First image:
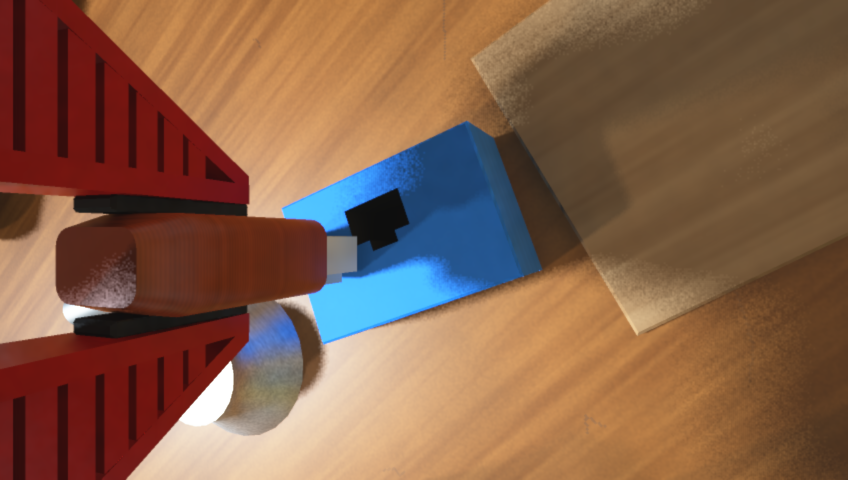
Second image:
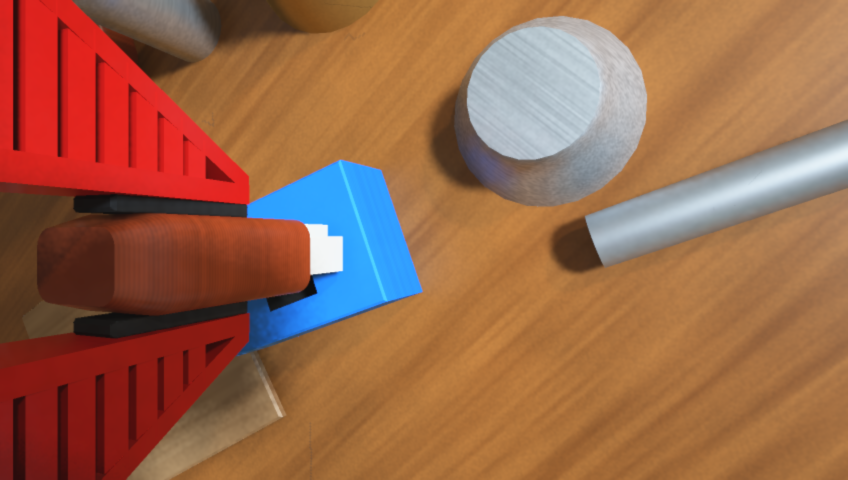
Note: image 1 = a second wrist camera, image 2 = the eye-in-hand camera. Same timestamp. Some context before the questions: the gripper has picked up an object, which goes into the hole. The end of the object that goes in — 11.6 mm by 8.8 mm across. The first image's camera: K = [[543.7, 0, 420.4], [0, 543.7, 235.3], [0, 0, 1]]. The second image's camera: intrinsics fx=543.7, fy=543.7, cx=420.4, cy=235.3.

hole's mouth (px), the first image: (376, 217)
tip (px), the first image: (331, 253)
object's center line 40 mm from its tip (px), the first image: (162, 262)
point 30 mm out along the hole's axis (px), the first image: (278, 210)
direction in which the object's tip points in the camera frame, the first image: [0.38, 0.00, 0.93]
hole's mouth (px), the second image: (288, 285)
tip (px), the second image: (317, 253)
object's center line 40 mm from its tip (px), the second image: (144, 262)
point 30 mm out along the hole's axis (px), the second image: (172, 302)
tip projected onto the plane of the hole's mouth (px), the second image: (323, 252)
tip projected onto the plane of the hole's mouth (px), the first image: (337, 253)
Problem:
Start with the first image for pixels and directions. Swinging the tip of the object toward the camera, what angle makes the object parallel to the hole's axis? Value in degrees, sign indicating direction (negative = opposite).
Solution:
0
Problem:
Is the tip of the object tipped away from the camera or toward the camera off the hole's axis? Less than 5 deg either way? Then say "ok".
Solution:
ok
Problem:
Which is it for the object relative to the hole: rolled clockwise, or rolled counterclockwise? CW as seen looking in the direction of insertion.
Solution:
clockwise
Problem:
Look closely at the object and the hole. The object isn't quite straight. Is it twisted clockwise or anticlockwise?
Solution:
clockwise
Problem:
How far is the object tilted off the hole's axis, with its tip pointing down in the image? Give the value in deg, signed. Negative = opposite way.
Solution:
0
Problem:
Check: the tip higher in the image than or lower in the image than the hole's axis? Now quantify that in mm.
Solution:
lower, 6.9 mm
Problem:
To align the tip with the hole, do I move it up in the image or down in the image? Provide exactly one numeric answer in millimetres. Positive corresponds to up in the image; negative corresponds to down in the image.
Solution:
6.9
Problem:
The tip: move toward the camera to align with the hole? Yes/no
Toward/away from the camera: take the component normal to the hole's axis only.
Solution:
yes
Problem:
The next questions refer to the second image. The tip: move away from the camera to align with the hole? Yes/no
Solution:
yes
